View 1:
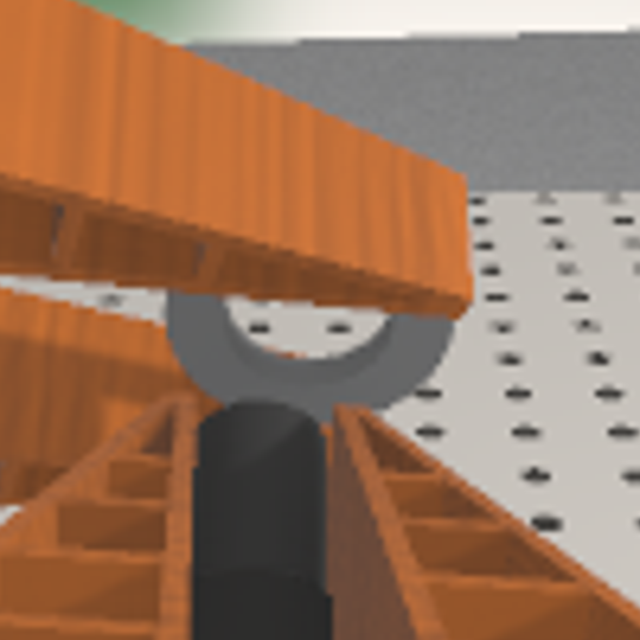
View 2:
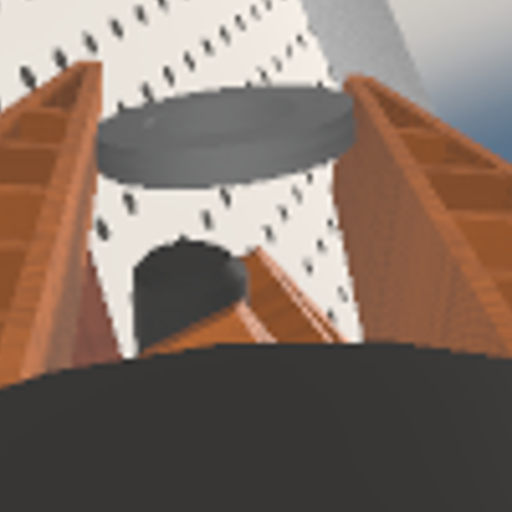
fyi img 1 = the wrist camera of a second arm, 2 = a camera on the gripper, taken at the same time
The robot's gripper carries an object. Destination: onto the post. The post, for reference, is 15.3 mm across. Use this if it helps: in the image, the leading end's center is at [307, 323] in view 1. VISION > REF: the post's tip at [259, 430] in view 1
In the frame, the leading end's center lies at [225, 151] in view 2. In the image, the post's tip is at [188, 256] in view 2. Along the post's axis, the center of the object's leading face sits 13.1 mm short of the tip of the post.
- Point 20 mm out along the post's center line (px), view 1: [264, 302]
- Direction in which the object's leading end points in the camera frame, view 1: [-0.11, 0.79, -0.61]
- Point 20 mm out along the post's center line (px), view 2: [186, 110]
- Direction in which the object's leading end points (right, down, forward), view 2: [0.14, 0.94, 0.32]
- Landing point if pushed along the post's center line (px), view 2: [225, 244]
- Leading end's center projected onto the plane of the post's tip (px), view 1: [306, 410]
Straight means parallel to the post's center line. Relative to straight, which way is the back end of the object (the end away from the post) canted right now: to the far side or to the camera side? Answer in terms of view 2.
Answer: Far side
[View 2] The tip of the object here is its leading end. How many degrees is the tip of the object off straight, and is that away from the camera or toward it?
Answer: 3°, toward the camera
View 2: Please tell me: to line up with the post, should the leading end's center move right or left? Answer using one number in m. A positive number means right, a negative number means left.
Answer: -0.0049
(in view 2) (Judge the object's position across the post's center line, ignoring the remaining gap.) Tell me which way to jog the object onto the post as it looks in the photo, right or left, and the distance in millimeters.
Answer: Left, 4.9 millimeters
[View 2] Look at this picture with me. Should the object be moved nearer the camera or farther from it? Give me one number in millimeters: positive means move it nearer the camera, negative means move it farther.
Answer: +4.1 mm
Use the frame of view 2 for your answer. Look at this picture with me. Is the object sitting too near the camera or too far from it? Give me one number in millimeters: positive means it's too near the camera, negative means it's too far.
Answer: -4.1 mm
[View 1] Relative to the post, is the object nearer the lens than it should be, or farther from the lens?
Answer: Nearer
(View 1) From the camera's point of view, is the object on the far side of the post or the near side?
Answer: The near side
